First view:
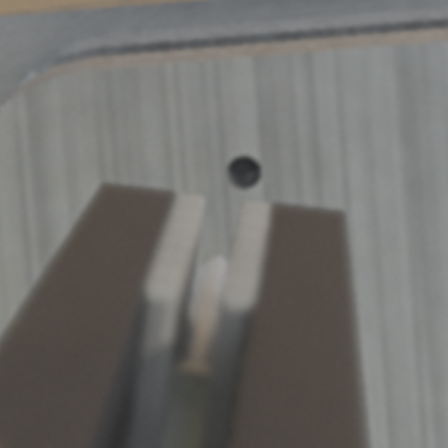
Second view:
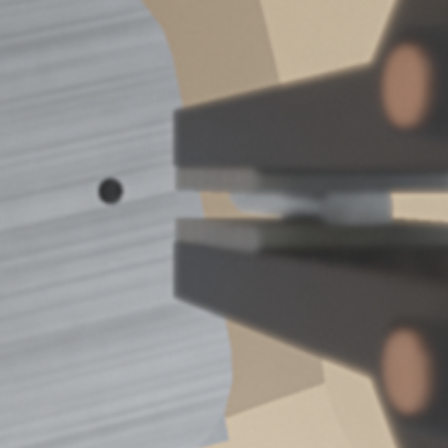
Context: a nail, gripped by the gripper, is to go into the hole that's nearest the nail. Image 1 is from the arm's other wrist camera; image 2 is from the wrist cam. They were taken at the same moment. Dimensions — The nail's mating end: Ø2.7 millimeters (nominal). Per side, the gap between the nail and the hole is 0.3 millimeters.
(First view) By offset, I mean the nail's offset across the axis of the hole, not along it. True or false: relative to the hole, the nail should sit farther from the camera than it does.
True

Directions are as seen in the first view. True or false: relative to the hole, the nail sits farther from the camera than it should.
False

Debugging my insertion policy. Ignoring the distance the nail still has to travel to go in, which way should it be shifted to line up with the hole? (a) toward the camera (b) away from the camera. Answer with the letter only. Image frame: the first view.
b
